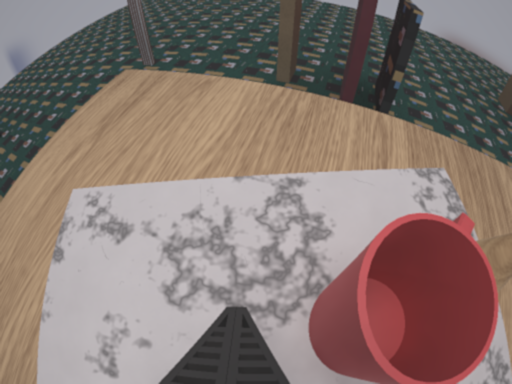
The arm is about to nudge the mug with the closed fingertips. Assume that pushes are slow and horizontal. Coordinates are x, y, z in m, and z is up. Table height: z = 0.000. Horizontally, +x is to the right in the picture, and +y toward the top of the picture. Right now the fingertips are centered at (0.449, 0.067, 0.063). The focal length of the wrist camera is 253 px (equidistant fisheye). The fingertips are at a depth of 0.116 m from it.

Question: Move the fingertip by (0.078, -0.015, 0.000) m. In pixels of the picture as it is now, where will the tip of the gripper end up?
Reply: (385, 330)

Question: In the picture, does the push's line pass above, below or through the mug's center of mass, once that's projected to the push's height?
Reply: Below it

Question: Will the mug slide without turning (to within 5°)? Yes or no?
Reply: No
